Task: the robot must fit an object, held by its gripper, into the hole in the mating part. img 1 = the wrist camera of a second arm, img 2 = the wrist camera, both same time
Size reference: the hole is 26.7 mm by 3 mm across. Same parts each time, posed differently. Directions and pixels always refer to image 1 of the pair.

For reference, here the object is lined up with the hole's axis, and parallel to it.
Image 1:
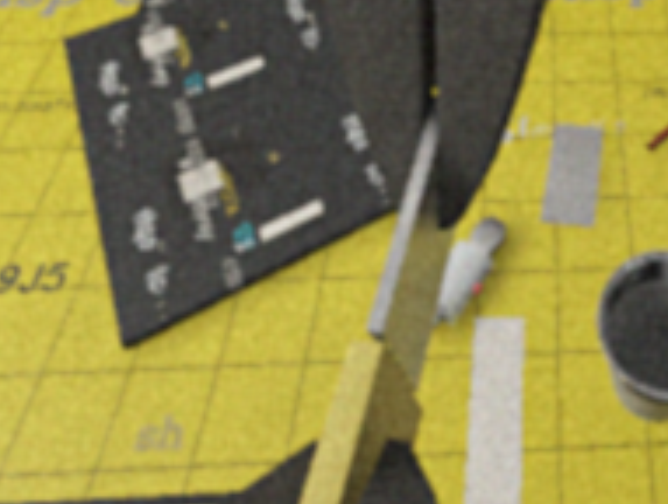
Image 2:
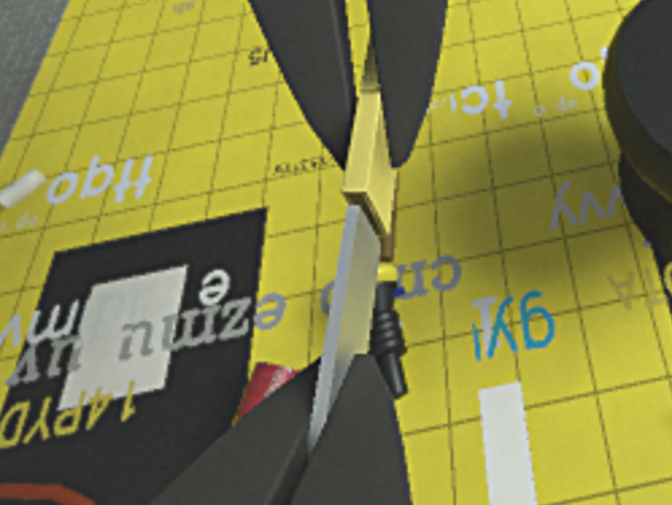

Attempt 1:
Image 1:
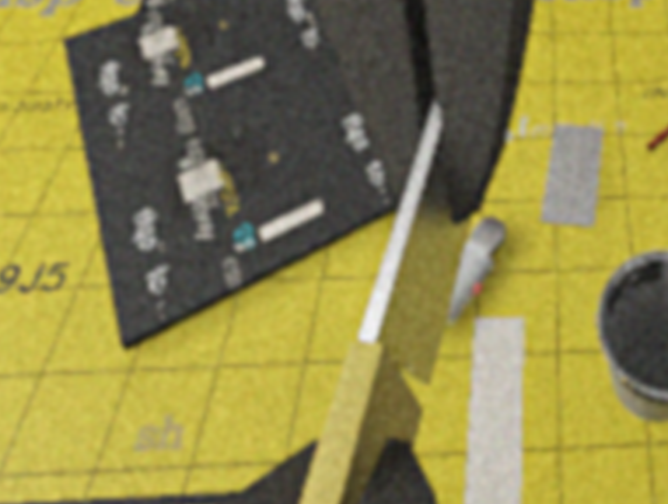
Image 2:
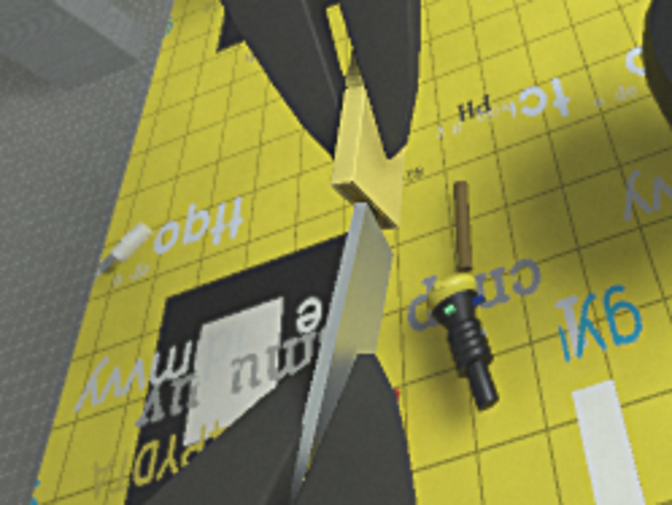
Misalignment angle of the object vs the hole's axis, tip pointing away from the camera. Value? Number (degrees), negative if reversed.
7
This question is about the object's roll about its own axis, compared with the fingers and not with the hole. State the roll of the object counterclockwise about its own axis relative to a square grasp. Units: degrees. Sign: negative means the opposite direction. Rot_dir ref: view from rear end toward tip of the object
4
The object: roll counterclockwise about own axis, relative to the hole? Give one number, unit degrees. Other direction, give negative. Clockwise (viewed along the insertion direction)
-7
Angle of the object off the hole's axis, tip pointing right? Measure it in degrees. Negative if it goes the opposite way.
-1

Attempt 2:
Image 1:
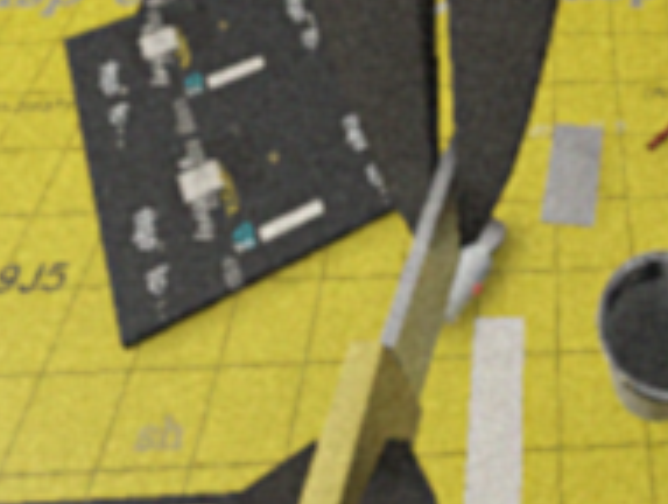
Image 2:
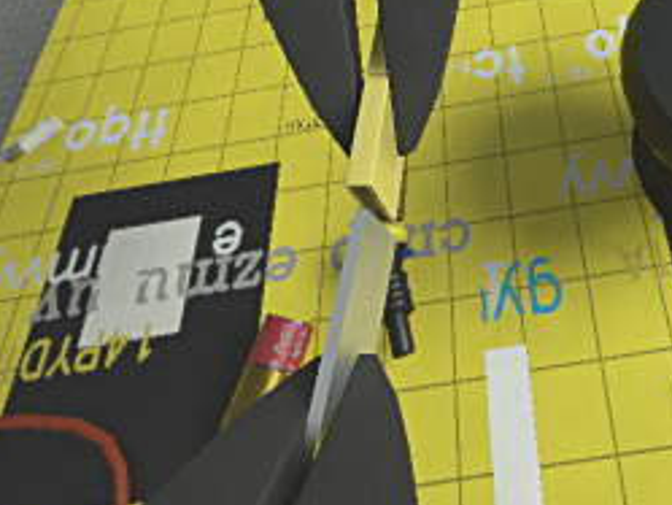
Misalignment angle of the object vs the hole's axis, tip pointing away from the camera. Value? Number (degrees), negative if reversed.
0
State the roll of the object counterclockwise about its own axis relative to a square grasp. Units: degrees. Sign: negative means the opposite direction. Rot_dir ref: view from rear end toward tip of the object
4
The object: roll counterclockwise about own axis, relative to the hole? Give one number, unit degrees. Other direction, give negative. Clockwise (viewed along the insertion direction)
3
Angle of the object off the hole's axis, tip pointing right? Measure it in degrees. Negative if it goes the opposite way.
-4

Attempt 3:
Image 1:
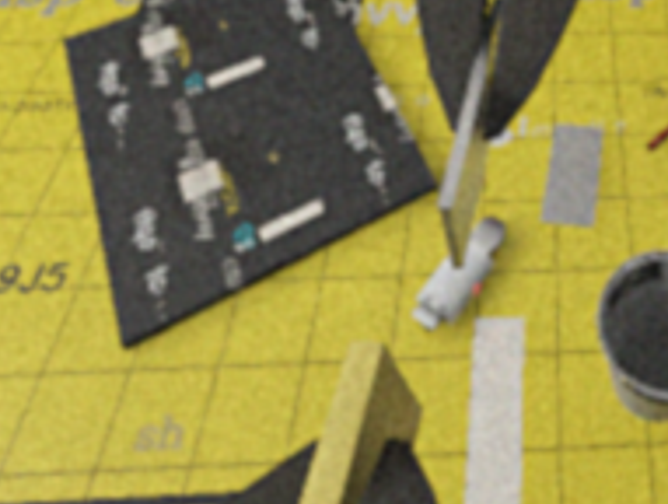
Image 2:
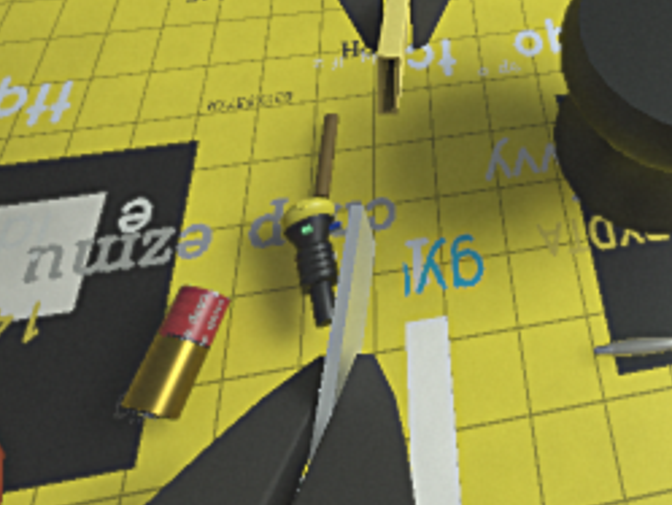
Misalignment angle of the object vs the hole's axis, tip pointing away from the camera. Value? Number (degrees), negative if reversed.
0
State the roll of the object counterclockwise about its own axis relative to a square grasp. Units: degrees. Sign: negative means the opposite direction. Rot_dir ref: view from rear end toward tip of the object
-5
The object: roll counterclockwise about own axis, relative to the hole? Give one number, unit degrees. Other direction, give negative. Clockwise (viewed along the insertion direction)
6
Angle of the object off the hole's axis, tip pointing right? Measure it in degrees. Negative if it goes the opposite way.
0
